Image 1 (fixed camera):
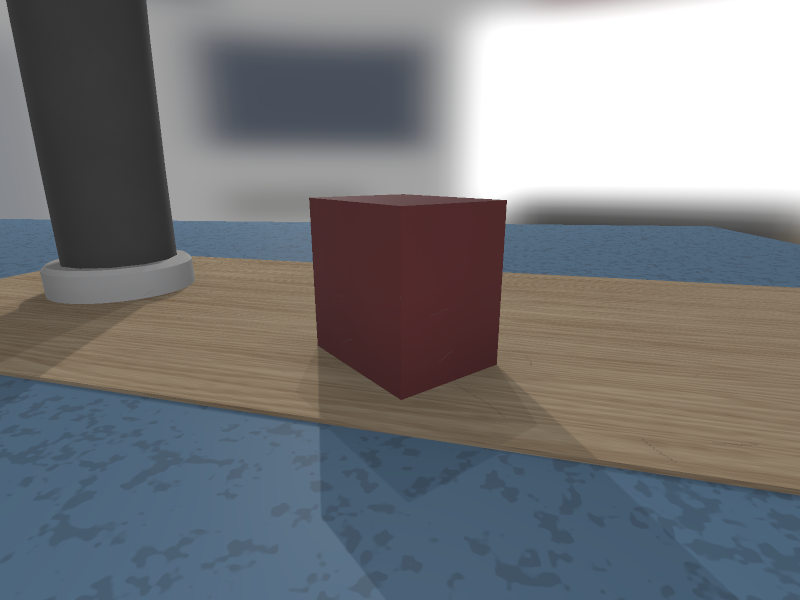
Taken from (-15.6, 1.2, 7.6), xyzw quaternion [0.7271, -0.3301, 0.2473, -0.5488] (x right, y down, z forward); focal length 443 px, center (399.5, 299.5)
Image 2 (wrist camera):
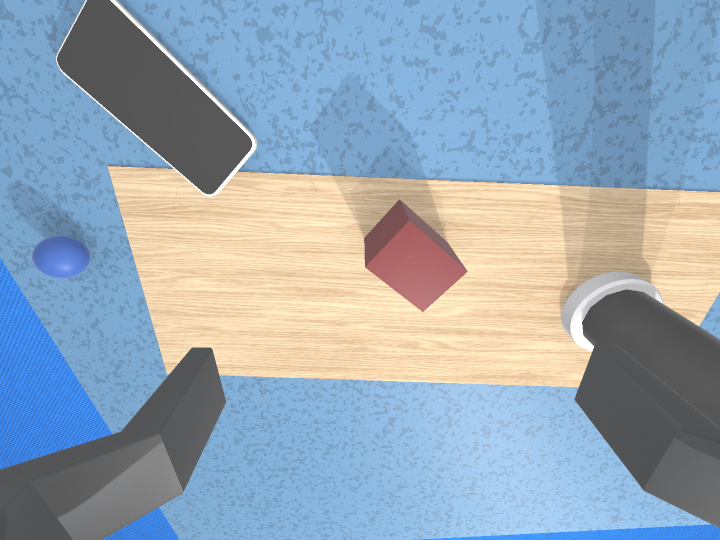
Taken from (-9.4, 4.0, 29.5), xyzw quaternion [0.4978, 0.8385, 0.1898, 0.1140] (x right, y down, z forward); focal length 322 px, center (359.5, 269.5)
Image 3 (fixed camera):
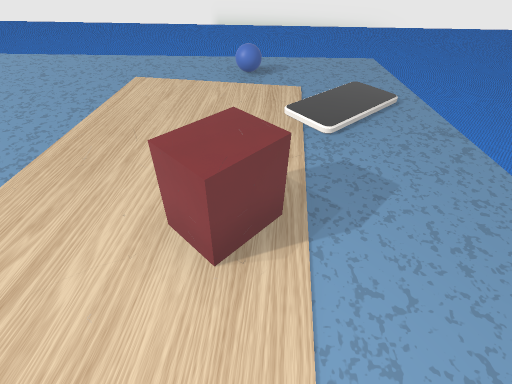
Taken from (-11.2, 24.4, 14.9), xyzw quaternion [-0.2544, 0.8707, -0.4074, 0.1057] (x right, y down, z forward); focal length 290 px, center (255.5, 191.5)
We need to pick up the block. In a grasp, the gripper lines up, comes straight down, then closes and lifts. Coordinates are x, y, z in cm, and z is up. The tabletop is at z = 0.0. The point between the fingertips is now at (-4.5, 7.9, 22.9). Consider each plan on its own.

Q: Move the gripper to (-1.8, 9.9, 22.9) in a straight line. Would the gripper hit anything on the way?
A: No.

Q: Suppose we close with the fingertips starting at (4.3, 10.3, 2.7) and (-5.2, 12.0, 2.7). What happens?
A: It's held firmly, and lifts cleanly.

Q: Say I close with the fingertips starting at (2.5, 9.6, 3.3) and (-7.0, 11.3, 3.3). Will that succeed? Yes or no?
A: Yes

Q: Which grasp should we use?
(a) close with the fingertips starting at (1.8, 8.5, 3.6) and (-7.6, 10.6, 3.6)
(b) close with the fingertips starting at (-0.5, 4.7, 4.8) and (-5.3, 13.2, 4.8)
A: (a)

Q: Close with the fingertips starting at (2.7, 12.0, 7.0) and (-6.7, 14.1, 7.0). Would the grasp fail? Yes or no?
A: Yes

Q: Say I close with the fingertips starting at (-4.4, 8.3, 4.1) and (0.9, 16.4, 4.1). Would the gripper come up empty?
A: No.

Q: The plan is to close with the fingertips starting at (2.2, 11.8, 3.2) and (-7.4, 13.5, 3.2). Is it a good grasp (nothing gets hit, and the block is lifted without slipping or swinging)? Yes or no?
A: Yes

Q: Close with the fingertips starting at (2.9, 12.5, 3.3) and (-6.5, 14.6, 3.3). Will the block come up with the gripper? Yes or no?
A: Yes

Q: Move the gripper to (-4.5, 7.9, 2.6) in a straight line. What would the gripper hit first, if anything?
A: Nothing
